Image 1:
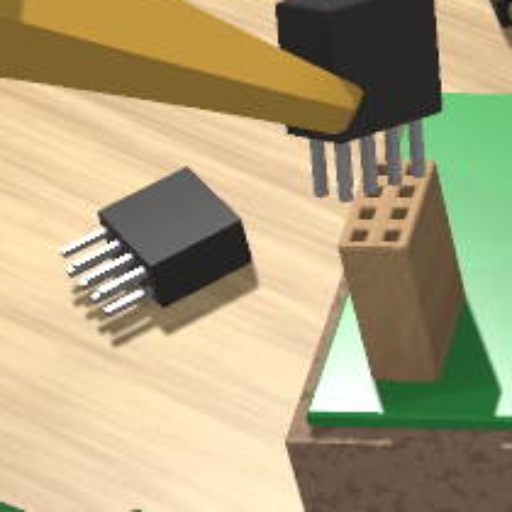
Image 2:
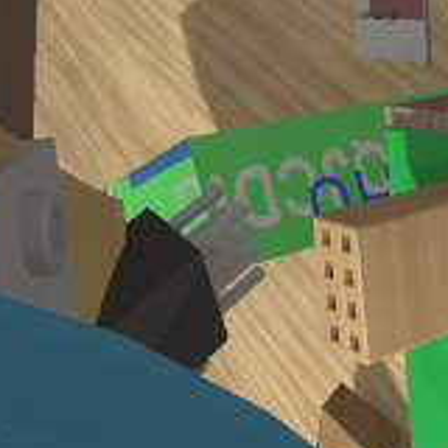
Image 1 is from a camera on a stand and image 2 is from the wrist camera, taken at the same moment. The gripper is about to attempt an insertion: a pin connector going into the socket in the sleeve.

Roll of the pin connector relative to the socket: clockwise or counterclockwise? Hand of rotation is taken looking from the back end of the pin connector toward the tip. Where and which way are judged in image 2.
Clockwise
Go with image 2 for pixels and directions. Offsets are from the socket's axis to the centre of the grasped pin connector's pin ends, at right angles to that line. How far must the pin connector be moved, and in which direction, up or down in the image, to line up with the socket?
12.1 mm down
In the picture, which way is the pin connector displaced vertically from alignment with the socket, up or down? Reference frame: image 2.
Up
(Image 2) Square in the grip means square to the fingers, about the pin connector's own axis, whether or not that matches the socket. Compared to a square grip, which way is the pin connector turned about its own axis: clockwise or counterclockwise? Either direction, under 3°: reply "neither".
Clockwise
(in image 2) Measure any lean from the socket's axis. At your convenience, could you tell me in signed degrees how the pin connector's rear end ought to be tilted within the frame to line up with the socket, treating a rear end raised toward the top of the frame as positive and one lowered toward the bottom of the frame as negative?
+24°
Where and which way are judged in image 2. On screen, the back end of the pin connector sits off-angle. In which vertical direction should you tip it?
Up
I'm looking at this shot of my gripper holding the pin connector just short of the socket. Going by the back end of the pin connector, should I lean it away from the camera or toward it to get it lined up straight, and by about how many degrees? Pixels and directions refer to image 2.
Toward the camera, 9°
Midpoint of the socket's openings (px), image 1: (386, 202)
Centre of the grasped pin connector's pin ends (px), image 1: (370, 185)
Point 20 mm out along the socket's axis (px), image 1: (362, 104)
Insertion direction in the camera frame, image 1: [0.04, 0.73, 0.68]
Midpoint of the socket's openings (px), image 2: (338, 289)
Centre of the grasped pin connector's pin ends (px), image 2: (241, 230)
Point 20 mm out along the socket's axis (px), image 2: (223, 327)
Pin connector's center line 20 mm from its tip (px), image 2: (132, 323)
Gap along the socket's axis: 13.9 mm
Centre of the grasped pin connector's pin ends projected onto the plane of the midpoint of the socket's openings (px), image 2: (320, 210)
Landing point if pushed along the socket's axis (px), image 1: (387, 253)
